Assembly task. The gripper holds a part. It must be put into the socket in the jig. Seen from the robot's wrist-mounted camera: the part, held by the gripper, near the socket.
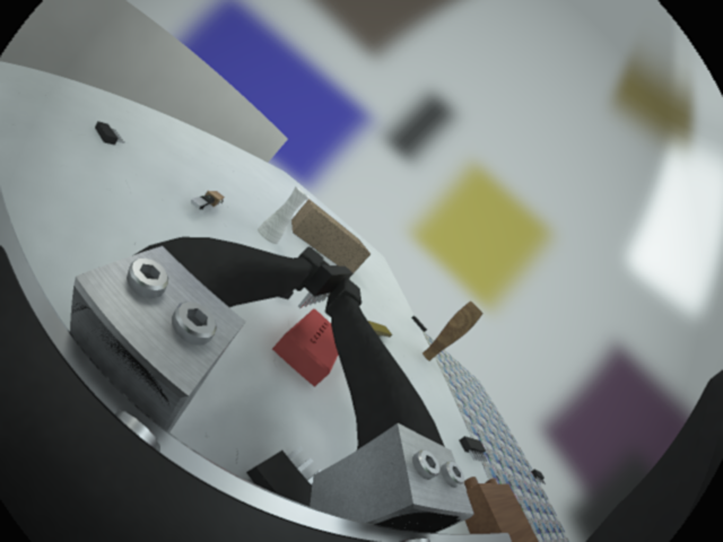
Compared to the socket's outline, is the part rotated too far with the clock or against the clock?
with
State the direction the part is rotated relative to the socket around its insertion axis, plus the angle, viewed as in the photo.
clockwise, 10°
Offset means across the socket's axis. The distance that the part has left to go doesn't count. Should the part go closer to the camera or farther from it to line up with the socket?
Farther
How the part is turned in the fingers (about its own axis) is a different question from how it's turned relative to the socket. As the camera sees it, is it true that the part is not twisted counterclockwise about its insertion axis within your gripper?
Yes
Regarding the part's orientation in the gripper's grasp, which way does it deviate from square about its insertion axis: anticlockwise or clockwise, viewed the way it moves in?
Clockwise
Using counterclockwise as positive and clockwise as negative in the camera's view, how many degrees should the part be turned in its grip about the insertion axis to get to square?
+22°
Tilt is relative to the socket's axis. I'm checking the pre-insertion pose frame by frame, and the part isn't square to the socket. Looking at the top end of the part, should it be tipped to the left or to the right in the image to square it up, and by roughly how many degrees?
To the right, about 2°
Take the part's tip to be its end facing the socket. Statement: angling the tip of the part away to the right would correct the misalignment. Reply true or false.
false
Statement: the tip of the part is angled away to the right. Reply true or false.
true
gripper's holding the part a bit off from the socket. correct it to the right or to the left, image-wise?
to the right
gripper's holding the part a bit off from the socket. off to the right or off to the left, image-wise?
to the left
